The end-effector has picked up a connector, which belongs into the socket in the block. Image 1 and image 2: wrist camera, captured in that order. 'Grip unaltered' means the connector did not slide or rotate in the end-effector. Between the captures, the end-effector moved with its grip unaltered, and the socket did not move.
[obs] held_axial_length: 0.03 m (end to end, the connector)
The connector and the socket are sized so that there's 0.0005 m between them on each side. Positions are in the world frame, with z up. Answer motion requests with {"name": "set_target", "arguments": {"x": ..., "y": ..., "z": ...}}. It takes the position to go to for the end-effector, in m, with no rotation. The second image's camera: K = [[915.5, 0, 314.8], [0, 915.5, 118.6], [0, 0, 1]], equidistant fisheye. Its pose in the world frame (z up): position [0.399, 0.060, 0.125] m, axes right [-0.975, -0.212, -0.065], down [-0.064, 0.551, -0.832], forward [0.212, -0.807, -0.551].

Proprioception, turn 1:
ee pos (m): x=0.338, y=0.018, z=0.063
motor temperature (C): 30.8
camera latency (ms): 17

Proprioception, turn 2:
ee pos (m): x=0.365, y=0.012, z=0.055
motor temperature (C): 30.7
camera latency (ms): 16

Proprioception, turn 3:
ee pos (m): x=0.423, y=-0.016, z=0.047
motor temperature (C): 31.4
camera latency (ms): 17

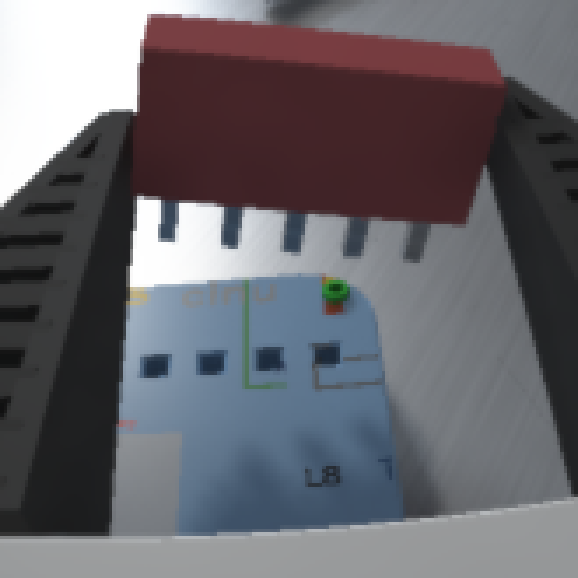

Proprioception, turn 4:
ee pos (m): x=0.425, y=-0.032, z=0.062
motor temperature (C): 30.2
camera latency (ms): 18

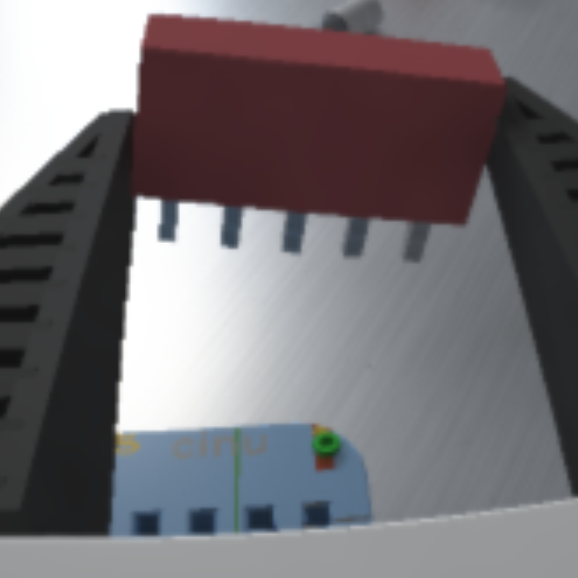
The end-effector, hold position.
{"name": "set_target", "arguments": {"x": 0.425, "y": -0.032, "z": 0.062}}
